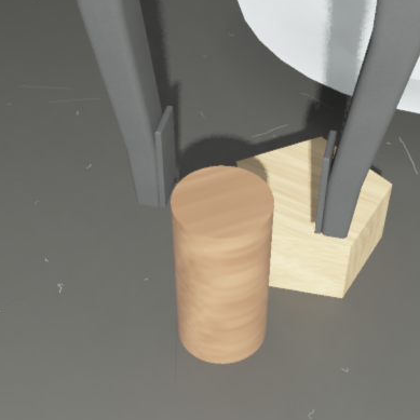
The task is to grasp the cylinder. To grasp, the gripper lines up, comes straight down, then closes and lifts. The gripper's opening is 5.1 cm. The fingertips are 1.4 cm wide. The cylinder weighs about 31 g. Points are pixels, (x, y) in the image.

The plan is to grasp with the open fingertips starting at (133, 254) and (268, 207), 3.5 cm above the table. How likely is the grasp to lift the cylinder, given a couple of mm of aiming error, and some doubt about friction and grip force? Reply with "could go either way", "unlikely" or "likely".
could go either way
